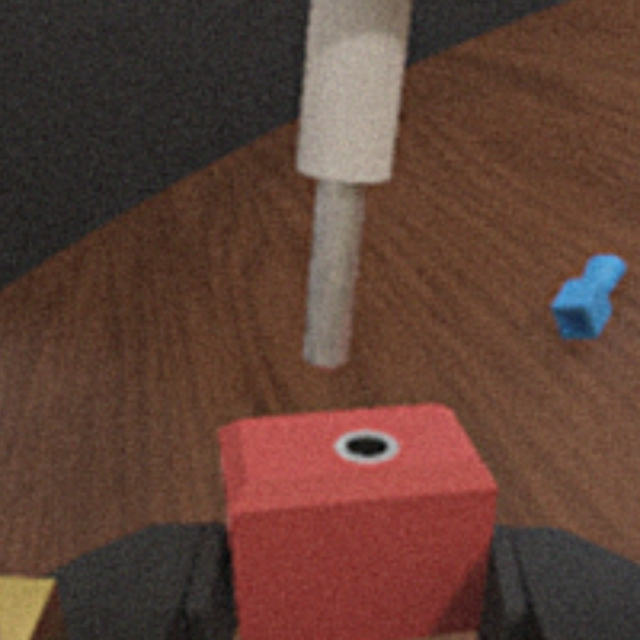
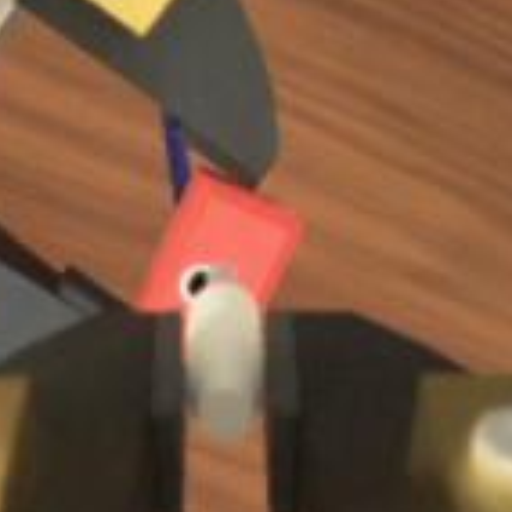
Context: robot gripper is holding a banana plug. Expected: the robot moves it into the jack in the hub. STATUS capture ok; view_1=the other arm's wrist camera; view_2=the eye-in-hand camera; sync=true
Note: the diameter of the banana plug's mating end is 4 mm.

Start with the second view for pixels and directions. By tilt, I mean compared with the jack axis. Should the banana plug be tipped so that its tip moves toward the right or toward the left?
Its tip should move toward the left.
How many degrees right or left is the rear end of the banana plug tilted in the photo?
4° left.
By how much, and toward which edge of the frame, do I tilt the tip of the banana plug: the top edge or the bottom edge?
4° toward the bottom edge
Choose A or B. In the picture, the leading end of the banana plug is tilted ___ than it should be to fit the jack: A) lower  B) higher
B
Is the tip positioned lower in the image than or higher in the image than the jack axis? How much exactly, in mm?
3.4 mm higher
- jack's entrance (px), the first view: (366, 446)
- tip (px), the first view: (324, 362)
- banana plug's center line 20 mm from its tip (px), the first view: (345, 148)
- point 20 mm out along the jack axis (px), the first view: (371, 247)
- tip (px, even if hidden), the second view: (222, 274)
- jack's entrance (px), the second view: (202, 285)
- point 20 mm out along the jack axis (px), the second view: (210, 320)
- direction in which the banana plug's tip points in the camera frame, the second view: [-0.02, -0.34, 0.94]
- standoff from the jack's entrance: 9.0 mm
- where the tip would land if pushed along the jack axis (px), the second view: (218, 261)
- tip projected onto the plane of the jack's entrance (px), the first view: (325, 447)
